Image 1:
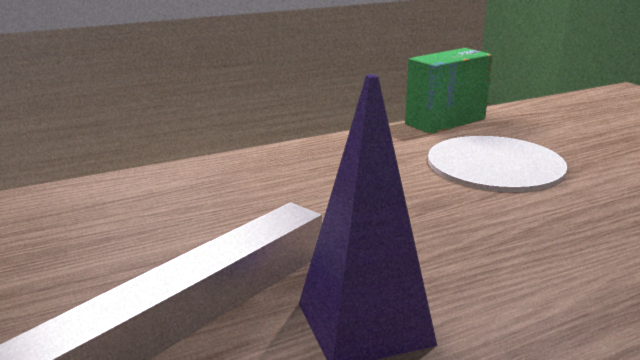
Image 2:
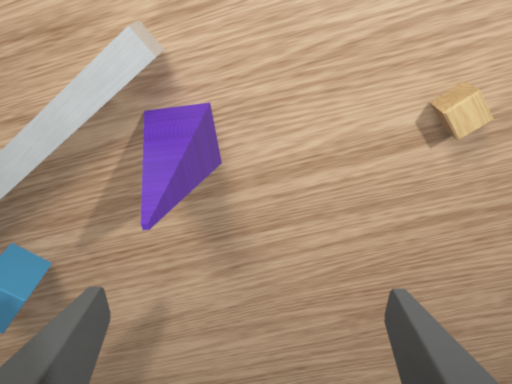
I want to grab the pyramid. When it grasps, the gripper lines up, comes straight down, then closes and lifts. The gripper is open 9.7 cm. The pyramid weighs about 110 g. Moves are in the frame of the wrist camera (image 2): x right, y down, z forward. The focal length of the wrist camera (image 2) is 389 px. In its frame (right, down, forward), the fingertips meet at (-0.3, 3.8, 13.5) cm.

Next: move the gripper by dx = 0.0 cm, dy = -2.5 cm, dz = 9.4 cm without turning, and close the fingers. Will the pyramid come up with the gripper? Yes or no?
No

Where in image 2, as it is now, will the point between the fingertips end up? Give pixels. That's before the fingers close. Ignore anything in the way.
(251, 214)

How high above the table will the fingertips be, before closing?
9.8 cm

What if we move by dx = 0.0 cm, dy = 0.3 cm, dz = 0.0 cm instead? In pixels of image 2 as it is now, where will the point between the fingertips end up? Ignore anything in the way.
(246, 310)

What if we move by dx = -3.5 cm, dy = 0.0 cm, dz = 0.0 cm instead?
(147, 302)

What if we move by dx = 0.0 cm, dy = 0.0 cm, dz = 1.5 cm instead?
(247, 291)

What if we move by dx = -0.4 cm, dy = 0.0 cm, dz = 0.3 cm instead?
(235, 299)
